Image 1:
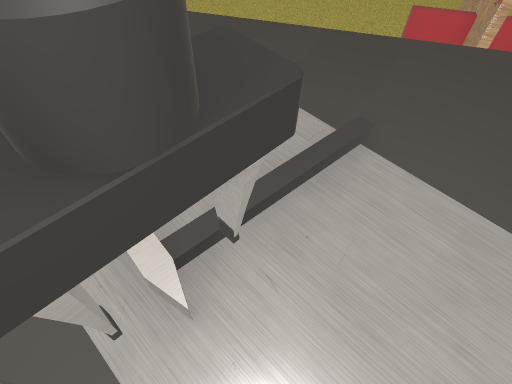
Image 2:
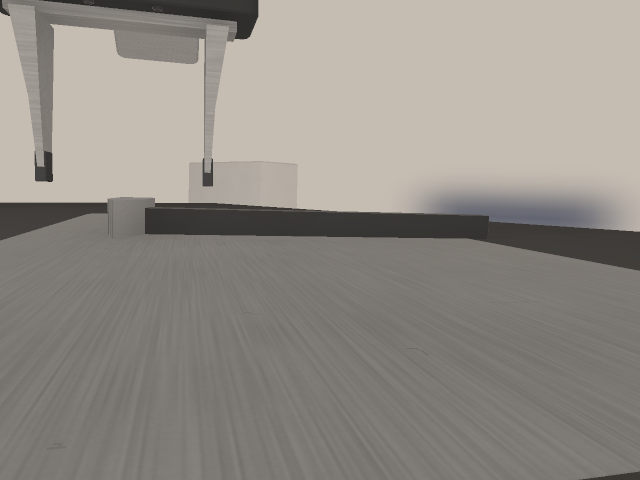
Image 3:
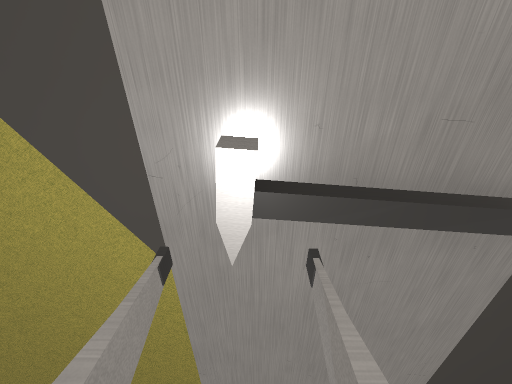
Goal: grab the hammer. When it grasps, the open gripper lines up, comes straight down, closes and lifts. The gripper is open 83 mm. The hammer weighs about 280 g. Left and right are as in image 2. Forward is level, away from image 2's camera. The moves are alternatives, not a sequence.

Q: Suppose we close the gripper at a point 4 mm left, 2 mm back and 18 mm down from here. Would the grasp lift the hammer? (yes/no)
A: yes

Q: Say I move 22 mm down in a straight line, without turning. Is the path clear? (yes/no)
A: yes

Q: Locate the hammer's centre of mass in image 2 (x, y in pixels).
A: [161, 216]
